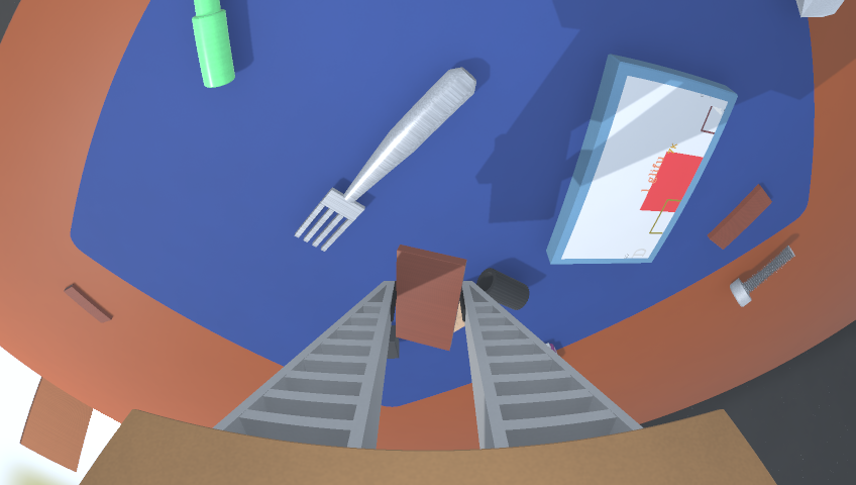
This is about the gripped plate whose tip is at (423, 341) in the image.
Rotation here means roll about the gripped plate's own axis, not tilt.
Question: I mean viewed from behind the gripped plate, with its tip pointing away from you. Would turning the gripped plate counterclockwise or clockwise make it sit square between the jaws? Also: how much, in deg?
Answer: counterclockwise, 15.2°

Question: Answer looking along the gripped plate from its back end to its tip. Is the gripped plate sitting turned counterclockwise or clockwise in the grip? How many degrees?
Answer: clockwise, 15.2°

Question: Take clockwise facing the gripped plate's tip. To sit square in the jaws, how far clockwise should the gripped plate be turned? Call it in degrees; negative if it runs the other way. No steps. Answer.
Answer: +15.2

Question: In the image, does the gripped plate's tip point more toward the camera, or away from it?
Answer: away

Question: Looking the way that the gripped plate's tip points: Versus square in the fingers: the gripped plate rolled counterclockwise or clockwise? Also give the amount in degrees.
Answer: clockwise, 15.2°
